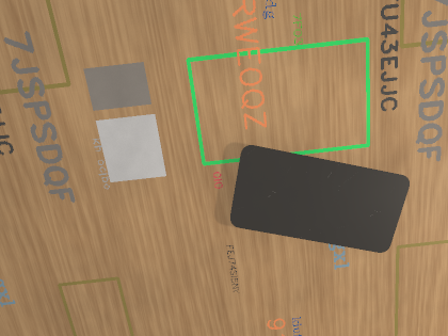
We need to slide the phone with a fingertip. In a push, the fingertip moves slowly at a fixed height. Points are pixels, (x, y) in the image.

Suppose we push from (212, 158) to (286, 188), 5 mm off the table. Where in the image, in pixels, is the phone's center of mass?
(318, 201)

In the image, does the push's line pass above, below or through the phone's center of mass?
Through it

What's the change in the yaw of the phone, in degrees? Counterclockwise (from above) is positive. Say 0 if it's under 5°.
0
